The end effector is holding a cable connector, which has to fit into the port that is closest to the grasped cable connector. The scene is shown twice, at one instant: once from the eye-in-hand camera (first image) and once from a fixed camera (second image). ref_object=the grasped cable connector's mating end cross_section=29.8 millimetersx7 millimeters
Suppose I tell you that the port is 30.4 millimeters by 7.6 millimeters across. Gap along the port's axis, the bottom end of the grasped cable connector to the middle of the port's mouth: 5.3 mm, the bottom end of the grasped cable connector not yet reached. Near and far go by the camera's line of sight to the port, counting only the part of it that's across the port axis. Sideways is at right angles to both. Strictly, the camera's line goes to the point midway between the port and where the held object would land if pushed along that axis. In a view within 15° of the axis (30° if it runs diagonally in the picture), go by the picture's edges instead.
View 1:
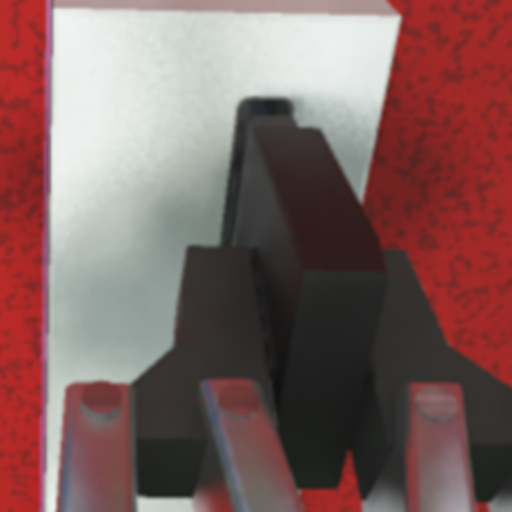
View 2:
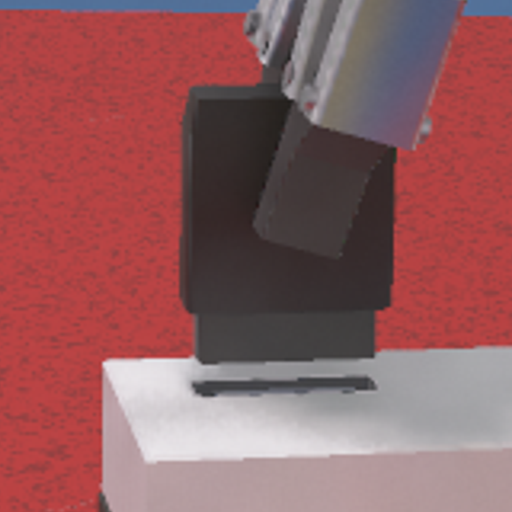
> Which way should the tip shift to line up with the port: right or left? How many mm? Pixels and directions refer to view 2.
0.1 mm right
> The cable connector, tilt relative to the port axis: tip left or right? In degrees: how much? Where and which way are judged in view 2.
0.0°
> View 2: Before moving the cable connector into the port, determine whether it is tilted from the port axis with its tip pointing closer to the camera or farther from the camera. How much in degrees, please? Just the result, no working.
0.2° farther
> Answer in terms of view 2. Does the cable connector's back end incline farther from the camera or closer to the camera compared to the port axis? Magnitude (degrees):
0.2° closer
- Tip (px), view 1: (260, 206)
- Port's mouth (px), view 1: (253, 191)
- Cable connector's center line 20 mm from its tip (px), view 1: (283, 274)
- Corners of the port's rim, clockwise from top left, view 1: (241, 99), (292, 100), (264, 274), (219, 273)
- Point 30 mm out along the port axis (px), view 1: (289, 293)
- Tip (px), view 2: (284, 355)
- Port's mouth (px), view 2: (284, 386)
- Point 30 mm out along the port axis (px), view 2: (287, 211)
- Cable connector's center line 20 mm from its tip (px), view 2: (286, 239)
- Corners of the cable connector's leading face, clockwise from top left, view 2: (191, 351), (368, 346), (377, 359), (198, 365)
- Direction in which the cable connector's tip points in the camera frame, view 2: [-0.01, 0.98, 0.22]
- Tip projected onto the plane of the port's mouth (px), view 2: (283, 386)
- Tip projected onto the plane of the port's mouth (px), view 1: (254, 191)
